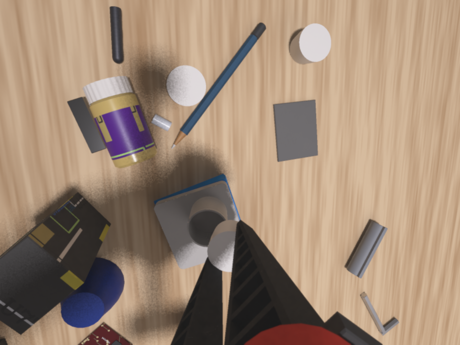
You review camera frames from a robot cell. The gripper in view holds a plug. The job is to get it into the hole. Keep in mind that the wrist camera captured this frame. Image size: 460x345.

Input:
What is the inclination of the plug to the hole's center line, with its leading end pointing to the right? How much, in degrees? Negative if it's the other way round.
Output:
3
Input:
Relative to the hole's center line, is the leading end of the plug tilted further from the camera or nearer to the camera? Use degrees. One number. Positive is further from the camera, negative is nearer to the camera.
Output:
0
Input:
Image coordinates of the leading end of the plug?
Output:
(230, 235)
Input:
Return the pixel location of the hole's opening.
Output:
(207, 228)
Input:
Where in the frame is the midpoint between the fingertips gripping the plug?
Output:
(229, 243)
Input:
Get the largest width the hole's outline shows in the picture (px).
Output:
38 px
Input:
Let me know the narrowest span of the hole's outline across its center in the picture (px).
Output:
35 px
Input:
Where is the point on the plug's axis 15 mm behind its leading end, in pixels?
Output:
(230, 246)
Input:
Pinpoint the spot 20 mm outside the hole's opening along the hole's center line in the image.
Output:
(206, 241)
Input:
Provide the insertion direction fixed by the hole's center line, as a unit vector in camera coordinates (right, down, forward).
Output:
[-0.03, -0.26, 0.97]
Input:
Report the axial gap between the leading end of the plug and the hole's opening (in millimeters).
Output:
7.0 mm
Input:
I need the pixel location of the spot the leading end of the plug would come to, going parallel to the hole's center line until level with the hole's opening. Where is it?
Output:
(230, 231)
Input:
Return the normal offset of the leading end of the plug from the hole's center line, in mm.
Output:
18.0 mm
